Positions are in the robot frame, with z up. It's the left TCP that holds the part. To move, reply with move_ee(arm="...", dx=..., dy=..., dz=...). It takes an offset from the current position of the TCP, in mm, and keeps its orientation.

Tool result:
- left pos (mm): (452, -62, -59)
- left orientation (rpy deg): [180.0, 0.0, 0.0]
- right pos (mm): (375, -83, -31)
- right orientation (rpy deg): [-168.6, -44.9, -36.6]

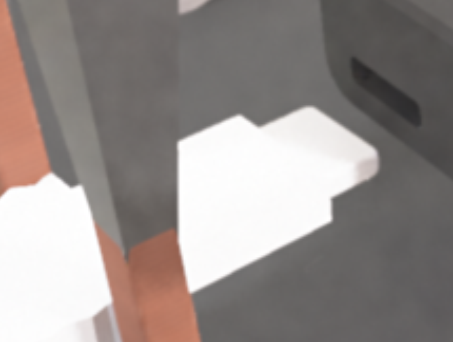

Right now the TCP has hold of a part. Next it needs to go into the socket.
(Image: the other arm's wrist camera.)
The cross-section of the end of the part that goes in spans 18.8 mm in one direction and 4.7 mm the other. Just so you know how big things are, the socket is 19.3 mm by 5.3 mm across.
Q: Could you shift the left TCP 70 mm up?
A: move_ee(arm="left", dx=0, dy=0, dz=70)
